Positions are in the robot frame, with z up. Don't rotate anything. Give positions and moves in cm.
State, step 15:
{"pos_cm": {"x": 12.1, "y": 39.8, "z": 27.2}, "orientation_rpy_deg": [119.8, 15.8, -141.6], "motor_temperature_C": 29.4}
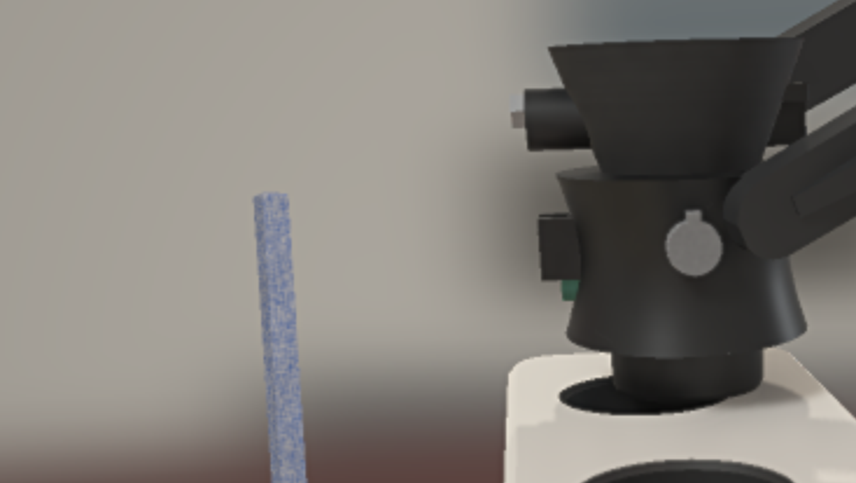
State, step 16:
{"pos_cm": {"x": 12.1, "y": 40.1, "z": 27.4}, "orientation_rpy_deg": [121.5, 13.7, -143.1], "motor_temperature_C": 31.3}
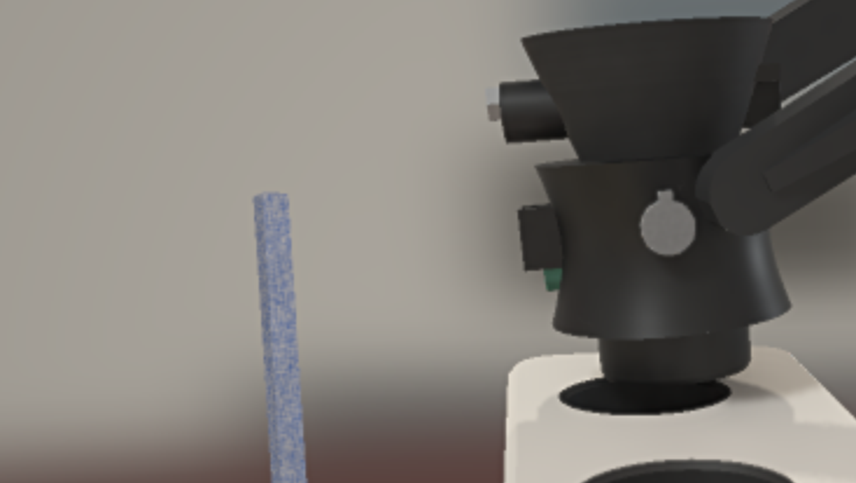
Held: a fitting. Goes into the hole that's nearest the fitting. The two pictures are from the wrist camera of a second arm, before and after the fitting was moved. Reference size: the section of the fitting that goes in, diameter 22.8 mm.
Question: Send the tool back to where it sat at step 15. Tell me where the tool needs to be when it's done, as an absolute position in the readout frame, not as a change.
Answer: {"x": 12.1, "y": 39.8, "z": 27.2}
